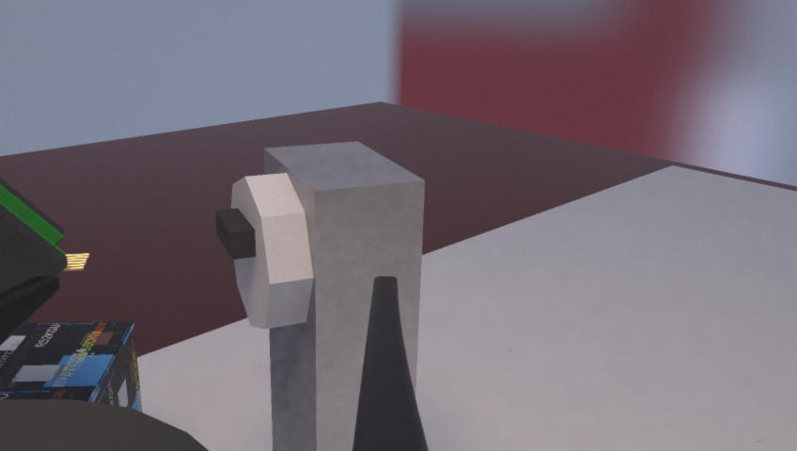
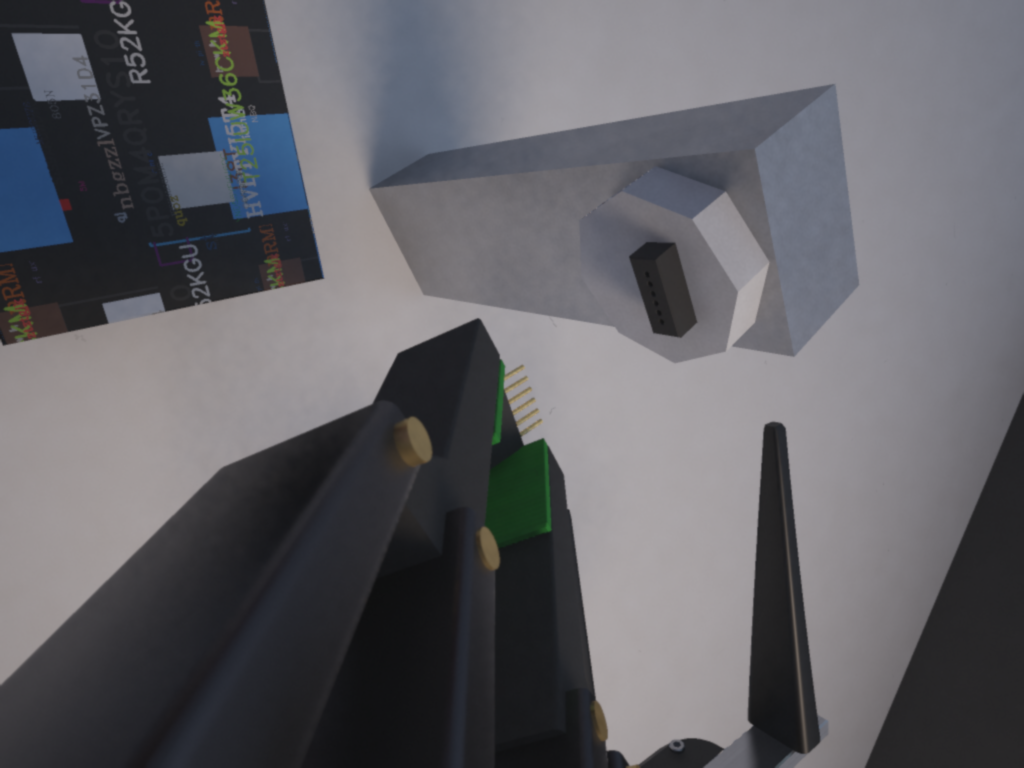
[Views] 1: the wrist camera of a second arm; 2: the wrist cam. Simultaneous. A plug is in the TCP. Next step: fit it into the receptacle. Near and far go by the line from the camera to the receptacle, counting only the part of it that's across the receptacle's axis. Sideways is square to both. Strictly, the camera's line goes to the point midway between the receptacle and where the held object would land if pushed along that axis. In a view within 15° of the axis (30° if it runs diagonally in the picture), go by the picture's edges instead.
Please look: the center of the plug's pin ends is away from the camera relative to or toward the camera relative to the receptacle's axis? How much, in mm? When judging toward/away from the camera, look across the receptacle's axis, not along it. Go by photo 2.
2.6 mm away
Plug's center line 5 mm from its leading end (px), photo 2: (514, 405)
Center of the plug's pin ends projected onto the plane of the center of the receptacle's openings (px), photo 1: (223, 244)
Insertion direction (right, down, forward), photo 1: [0.91, -0.11, 0.40]
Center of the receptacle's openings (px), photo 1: (223, 234)
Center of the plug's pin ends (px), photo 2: (532, 394)
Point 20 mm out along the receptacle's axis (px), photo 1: (152, 242)
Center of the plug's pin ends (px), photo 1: (86, 261)
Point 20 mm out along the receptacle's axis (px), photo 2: (597, 348)
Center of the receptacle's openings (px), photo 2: (654, 298)
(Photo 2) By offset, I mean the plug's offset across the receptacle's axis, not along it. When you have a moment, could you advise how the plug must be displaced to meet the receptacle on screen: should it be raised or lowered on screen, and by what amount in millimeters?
Lowered, 1.8 mm
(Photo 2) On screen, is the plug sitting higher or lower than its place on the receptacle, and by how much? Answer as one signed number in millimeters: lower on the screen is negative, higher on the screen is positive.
+1.8 mm
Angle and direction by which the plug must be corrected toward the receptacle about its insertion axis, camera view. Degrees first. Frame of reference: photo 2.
5° clockwise
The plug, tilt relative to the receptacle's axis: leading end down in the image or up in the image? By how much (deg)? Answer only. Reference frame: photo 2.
7 deg down
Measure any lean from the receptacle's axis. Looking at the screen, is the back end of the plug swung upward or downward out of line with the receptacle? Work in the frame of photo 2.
upward
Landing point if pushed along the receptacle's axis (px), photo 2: (643, 297)
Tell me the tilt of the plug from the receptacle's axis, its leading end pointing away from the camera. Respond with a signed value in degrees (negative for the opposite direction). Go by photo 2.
6
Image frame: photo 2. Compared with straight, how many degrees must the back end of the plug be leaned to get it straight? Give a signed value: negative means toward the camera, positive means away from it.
+6°
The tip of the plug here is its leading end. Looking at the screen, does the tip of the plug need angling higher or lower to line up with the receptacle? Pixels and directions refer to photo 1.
Higher
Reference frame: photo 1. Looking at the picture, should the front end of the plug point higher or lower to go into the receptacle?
higher
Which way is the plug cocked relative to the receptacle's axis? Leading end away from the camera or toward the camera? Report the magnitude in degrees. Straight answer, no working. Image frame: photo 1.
9 deg toward
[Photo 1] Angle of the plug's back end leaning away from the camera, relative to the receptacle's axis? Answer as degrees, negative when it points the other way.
9
